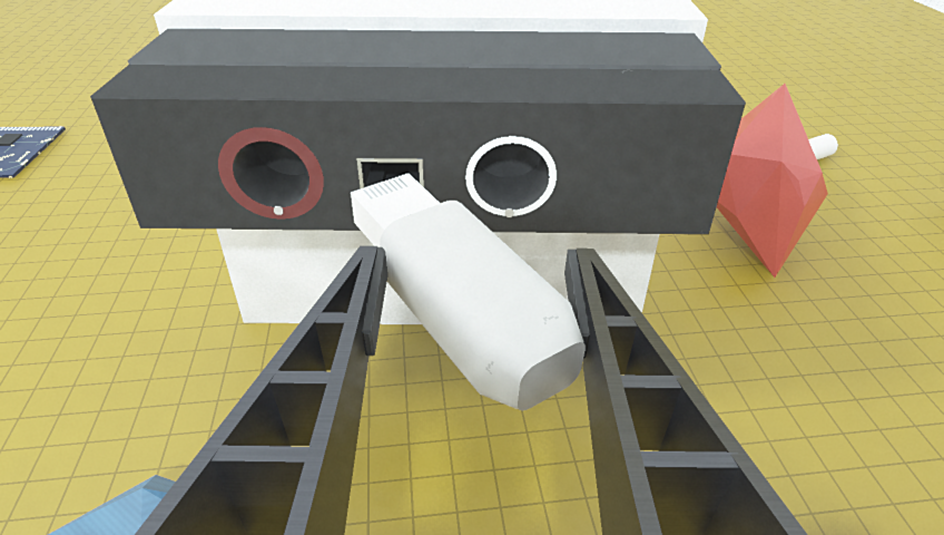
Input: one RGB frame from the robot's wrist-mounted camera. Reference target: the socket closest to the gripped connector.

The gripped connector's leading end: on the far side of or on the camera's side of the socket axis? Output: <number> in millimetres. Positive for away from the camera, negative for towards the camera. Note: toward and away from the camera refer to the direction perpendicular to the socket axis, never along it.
-4.1

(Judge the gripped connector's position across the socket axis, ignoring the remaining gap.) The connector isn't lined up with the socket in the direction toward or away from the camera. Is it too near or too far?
Too near

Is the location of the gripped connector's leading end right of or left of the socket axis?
left

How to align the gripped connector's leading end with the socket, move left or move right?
right
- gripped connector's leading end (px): (380, 197)
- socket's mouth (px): (391, 176)
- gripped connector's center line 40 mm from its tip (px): (509, 332)
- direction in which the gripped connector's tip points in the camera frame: [-0.55, -0.56, 0.62]
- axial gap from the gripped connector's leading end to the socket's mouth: 15.0 mm
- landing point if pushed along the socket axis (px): (390, 158)
